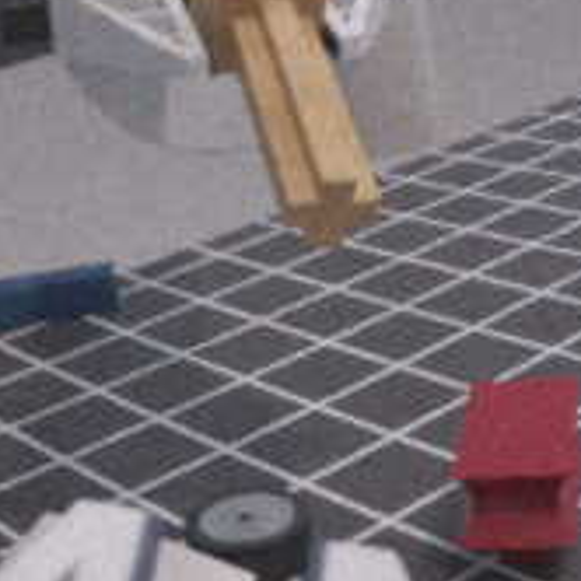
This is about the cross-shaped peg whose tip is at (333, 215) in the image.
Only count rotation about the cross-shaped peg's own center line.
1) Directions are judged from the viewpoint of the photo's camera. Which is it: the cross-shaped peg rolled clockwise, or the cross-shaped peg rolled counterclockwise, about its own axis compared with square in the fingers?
Clockwise
